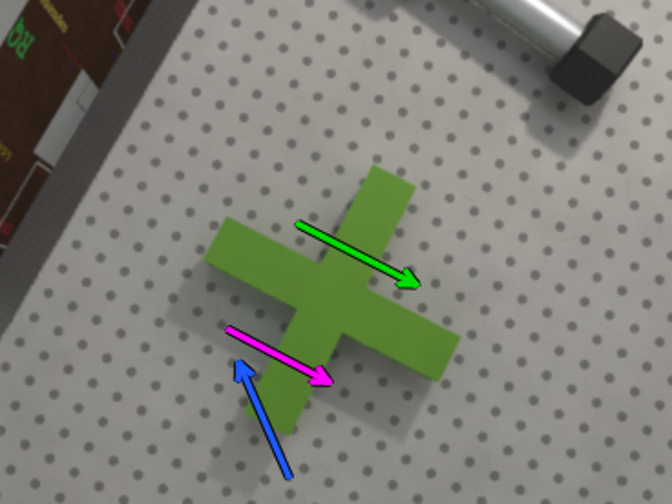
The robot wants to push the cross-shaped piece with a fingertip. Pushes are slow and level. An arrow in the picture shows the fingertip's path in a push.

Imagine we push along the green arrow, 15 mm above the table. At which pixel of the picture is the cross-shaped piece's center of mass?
(330, 299)

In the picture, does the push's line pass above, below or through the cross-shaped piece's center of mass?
Above it

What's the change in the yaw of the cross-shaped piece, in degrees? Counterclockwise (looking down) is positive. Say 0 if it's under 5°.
-40
